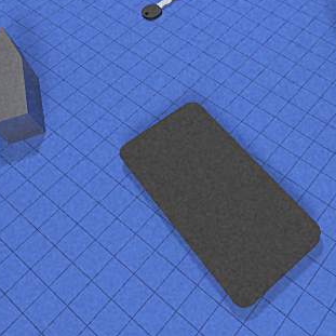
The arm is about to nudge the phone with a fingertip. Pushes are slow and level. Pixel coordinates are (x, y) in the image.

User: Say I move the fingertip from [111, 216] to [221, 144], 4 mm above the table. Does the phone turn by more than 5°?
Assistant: Yes
